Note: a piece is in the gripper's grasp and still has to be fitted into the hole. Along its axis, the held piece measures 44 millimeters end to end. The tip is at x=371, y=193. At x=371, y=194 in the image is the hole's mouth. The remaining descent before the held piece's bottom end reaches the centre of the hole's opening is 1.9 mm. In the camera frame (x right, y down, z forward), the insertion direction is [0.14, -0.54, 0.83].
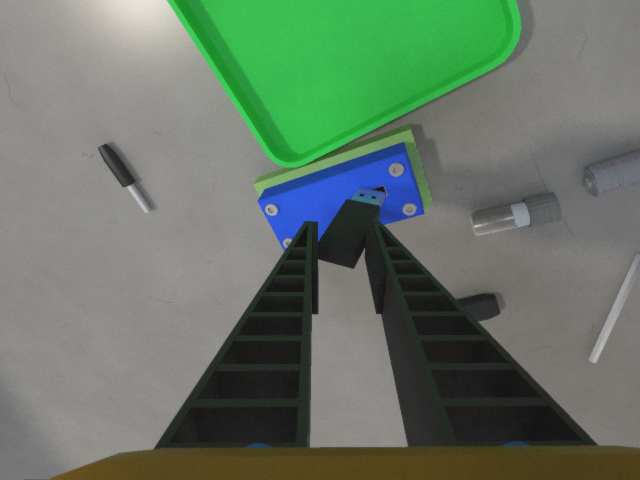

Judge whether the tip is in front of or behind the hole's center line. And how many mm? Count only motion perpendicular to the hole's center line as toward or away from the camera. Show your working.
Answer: Tip at x=371, y=193, hole at x=371, y=194
Gap along the axis ≈ 1.9 mm
Pushed straight in, it lands at x=371, y=191
Its miss has a component of 2.9 px toward the viewer
Scale that way ≈ 2.04 px/mm
Offset = 2.9 / 2.04 = 1.4 mm
Answer: In front, 1.4 mm

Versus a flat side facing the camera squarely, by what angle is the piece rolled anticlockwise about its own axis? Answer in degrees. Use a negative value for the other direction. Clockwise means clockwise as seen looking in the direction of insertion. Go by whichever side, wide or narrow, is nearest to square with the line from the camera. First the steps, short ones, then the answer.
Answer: Across its tip, its midline runs from x=358, y=191 to x=384, y=196
Square to the camera, that would run from x=359, y=187 to x=383, y=200
So it's rolled about 22° anticlockwise
Answer: 22

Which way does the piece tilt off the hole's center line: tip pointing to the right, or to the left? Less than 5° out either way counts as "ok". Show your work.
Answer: Tip at x=371, y=193
30 mm back along its center line: x=348, y=234
If it were straight, that would be at x=369, y=228
The difference has a component of 21.2 px to the left
At about 2.64 px/mm, that's 21.2 / 2.64 = 8.0 mm
Its rear end leans asin(8.0 / 30) = 15° that way, so its tip points to the right
Answer: Right

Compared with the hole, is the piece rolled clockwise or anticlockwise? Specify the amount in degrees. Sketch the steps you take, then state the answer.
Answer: Across its tip, its midline runs from x=358, y=191 to x=384, y=196
Matched to the hole, that would run from x=359, y=195 to x=384, y=191
So it's rolled about 23° clockwise
Answer: Clockwise, 23°

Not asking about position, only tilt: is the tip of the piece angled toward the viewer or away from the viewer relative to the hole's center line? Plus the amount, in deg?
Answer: Toward, 8°

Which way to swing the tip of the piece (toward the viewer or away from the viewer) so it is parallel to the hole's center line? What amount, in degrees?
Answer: Away, 8°
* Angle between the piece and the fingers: 27°
